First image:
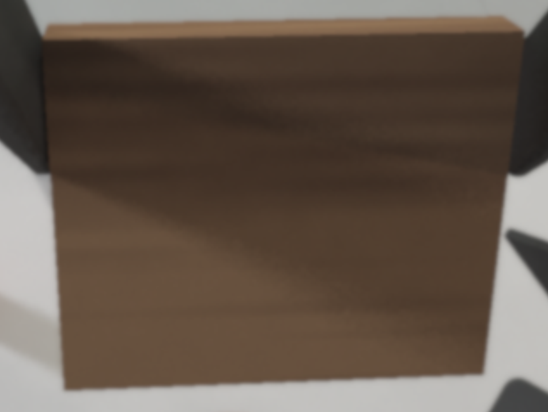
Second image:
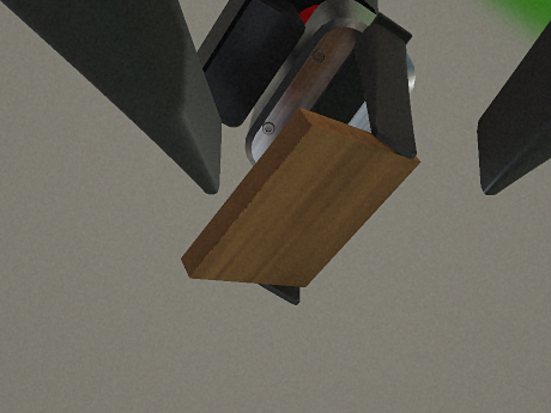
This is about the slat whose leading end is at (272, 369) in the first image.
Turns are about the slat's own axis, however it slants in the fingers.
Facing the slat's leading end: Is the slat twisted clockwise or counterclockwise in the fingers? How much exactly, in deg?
Clockwise, 4.4 degrees
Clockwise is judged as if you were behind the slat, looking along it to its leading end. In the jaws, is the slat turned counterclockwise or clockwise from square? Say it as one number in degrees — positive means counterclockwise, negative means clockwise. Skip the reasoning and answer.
4.4
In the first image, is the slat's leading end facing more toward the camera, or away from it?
Away
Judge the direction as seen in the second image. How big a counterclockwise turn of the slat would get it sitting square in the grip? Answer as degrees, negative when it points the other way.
4.4
